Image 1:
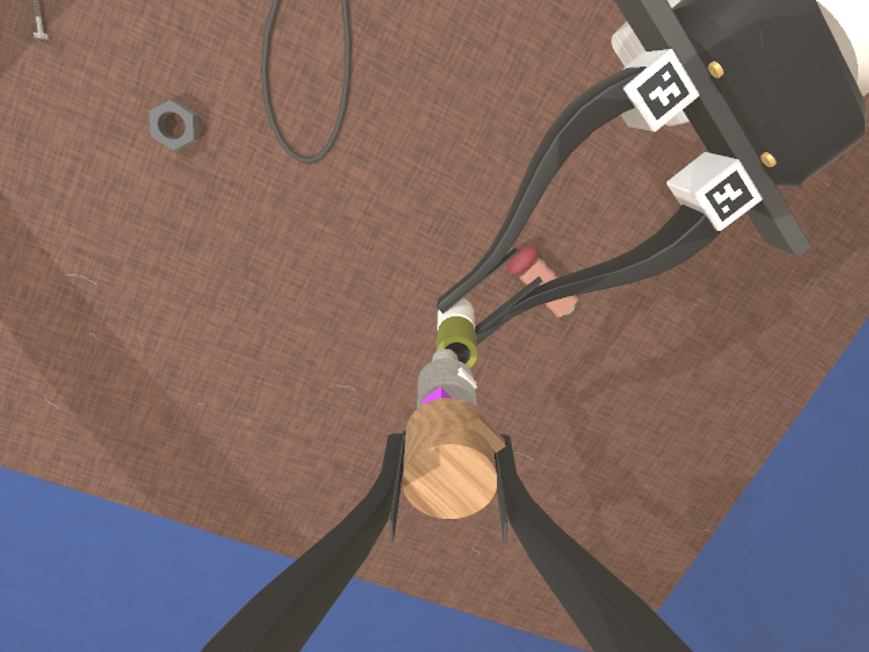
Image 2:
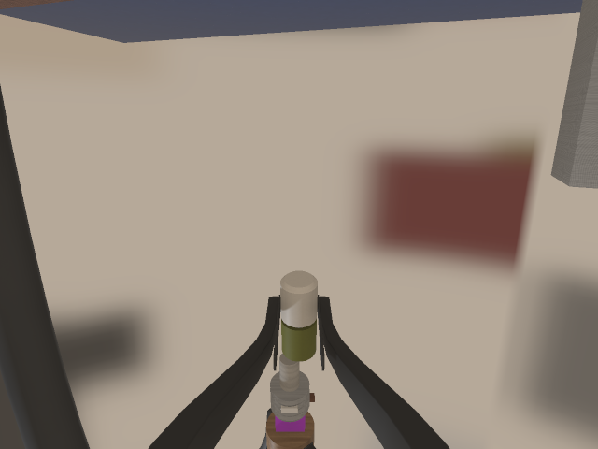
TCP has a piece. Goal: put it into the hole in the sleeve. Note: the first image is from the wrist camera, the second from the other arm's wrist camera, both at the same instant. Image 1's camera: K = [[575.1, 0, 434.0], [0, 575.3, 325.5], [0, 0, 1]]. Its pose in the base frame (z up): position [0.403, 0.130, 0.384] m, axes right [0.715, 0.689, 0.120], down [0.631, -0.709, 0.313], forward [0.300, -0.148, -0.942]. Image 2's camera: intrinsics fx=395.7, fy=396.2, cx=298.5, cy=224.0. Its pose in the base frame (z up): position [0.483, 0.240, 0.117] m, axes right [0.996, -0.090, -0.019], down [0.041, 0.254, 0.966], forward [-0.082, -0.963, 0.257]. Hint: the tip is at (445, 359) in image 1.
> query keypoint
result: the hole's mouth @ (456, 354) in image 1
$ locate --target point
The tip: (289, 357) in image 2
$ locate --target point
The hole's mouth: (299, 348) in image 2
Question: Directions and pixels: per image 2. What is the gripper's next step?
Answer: Swing the piece's tail end 2.1° away from the viewer, pivoting on its tip. Shift the piece 4 mm to the right and 2 mm toward the viewer. Then slide it straight in.
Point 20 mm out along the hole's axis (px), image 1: (457, 387)
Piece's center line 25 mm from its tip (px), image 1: (446, 402)
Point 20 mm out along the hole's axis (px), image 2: (299, 384)
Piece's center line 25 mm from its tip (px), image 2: (290, 401)
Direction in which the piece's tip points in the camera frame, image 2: [0.00, -0.91, -0.42]
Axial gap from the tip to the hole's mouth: 7 mm
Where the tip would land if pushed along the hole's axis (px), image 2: (289, 345)
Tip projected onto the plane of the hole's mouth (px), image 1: (445, 349)
